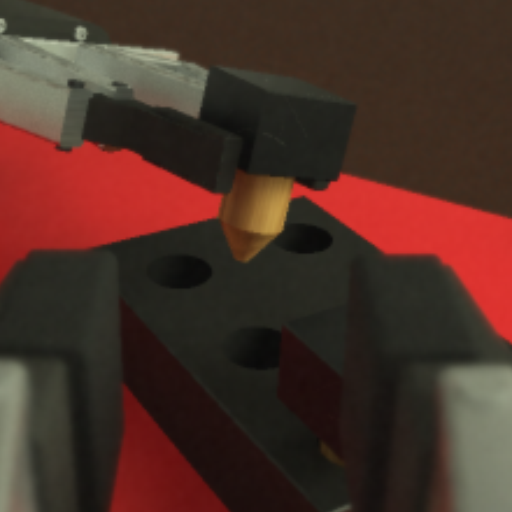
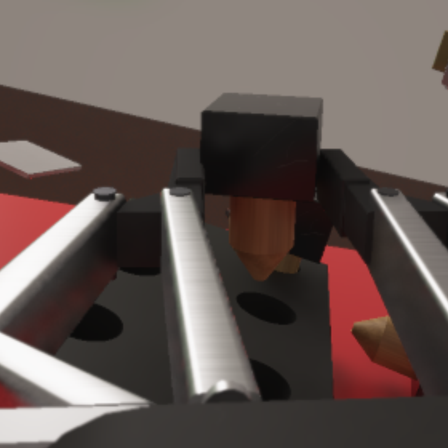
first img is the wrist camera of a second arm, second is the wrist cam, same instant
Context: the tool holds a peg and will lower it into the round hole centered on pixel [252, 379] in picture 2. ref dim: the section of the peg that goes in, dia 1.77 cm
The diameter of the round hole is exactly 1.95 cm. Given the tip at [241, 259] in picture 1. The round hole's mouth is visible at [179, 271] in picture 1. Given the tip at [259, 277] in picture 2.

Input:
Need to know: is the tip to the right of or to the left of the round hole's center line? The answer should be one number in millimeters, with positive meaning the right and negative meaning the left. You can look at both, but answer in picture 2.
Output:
-6.6
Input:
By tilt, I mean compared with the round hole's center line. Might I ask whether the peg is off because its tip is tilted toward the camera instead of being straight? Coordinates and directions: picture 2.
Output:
No
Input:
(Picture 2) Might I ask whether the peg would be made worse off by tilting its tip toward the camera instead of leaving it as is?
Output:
No
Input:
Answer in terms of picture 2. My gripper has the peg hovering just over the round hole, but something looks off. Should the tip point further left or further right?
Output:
Further left.
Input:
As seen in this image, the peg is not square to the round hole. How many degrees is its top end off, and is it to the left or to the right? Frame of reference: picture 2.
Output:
15 degrees, to the left
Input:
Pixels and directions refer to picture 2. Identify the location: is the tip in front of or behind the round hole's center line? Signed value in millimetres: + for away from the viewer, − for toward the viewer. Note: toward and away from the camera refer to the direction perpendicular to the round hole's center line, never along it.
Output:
+24.3
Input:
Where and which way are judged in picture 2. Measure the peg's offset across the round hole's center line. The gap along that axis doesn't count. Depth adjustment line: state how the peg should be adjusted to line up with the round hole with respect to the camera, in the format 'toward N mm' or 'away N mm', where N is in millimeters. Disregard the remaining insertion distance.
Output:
toward 24.3 mm
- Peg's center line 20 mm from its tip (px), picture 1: [258, 188]
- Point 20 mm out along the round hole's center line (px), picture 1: [180, 210]
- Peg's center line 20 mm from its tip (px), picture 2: [262, 208]
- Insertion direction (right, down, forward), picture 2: [-0.30, 0.94, 0.15]
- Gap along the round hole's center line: 15.5 mm
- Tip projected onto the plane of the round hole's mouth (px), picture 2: [242, 328]
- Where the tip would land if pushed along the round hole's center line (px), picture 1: [238, 307]
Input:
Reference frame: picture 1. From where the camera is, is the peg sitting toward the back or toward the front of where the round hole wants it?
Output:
front
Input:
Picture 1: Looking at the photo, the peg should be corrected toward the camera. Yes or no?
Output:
No
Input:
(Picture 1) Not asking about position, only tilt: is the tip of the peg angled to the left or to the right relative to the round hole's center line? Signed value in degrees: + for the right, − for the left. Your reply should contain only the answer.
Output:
-11
